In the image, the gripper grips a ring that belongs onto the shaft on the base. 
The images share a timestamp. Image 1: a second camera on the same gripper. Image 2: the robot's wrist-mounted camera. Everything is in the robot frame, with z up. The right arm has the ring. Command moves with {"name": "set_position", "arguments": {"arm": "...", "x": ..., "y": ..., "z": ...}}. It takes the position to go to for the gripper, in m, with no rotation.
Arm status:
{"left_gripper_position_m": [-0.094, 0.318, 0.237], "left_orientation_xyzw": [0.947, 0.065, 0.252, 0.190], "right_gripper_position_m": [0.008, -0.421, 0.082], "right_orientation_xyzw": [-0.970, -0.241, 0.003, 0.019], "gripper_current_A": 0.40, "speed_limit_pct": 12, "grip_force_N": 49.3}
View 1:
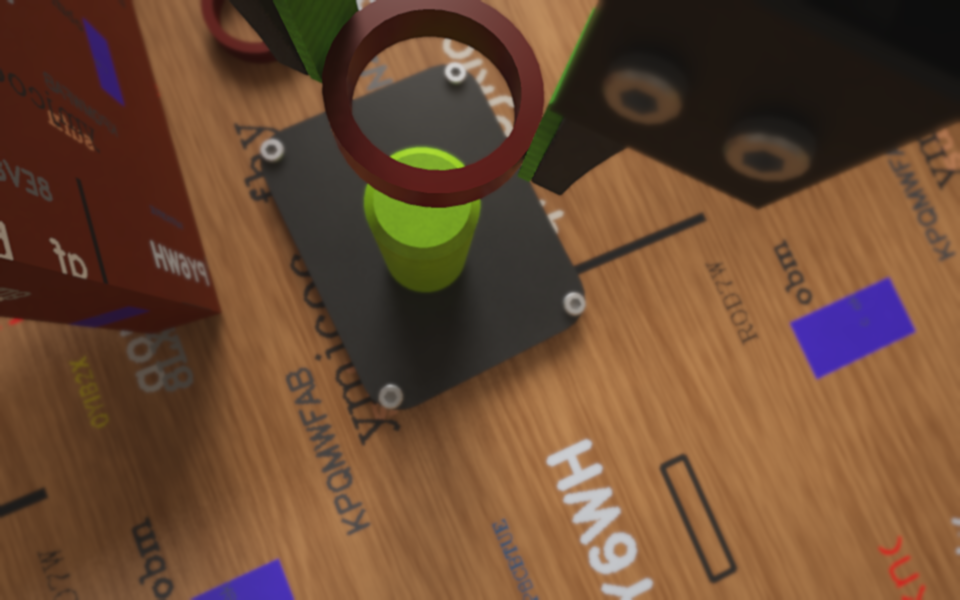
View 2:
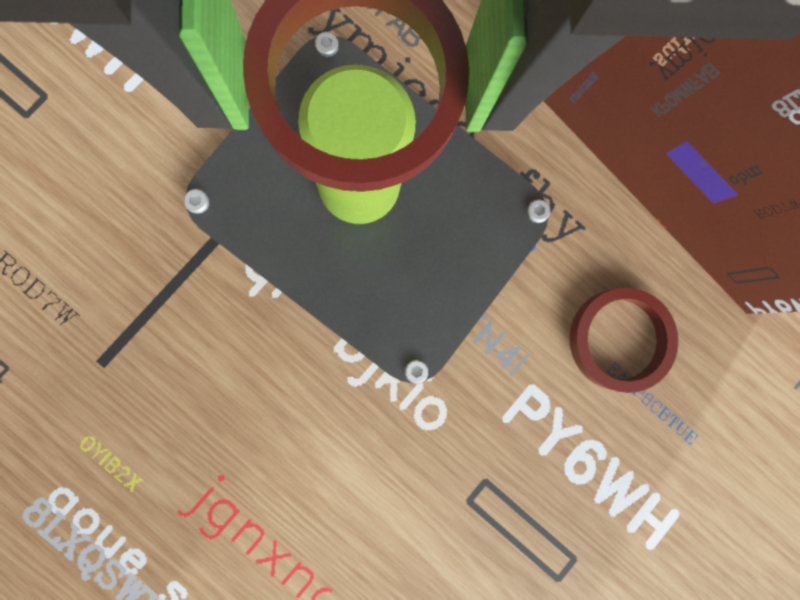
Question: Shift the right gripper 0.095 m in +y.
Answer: {"name": "set_position", "arguments": {"arm": "right", "x": 0.008, "y": -0.326, "z": 0.082}}
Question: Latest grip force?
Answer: 49.3 N
